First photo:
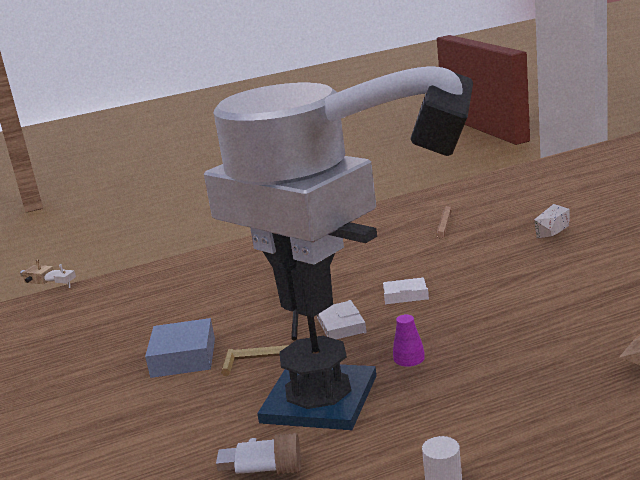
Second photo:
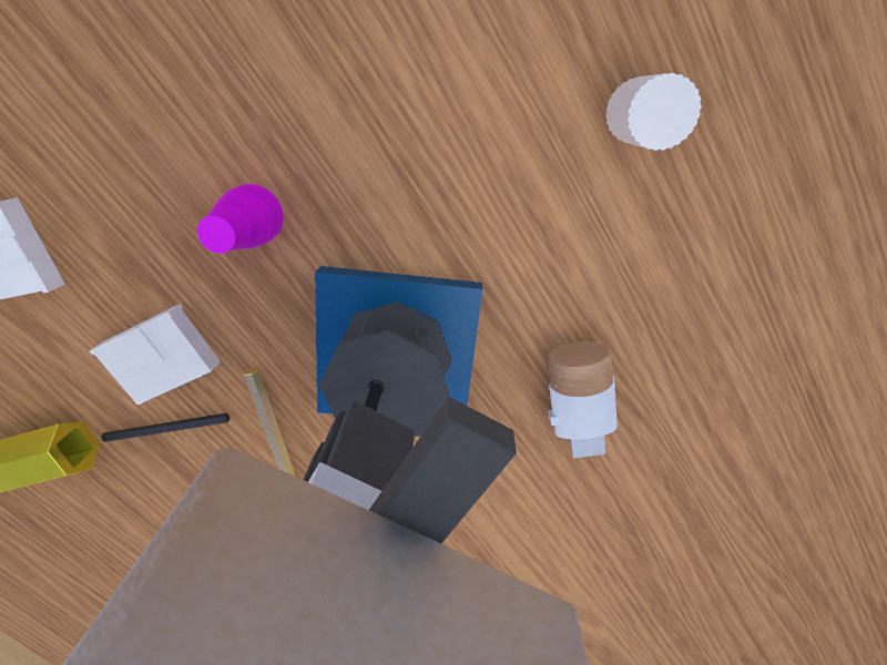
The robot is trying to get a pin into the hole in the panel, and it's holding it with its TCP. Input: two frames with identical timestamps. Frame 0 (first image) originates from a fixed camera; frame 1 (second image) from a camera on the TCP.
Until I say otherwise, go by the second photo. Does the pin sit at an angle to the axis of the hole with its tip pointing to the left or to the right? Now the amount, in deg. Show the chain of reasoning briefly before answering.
Tip at (376, 387)
10 mm back along its center line: (371, 403)
If it were straight, that would be at (371, 403)
The difference has a component of 0.0 px to the left
At about 3.08 px/mm, that's 0.0 / 3.08 = 0.0 mm
Its rear end leans asin(0.0 / 10) = 0° that way
=> 0°
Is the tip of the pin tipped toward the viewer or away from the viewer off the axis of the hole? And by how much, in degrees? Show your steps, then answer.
Tip at (376, 387)
10 mm back along its center line: (371, 403)
If it were straight, that would be at (371, 403)
The difference has a component of 0.0 px toward the viewer
At about 2.56 px/mm, that's 0.0 / 2.56 = 0.0 mm
Its rear end leans asin(0.0 / 10) = 0° that way
=> 0°
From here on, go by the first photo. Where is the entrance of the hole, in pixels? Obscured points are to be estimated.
(315, 351)
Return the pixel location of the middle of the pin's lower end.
(315, 351)
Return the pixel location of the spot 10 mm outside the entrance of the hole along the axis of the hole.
(313, 337)
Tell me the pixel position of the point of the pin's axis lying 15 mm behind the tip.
(312, 330)
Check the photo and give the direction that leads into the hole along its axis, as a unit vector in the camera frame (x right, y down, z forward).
[0.13, 0.91, 0.38]
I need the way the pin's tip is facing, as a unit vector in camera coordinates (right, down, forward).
[0.13, 0.91, 0.38]
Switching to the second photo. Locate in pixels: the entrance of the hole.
(376, 387)
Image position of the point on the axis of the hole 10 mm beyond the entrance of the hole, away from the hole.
(371, 403)
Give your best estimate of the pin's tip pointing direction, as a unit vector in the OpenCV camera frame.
[0.04, -0.42, 0.91]
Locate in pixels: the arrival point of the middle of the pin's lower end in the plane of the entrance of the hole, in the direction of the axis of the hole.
(376, 387)
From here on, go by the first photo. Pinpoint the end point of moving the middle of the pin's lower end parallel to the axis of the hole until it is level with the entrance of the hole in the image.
(315, 351)
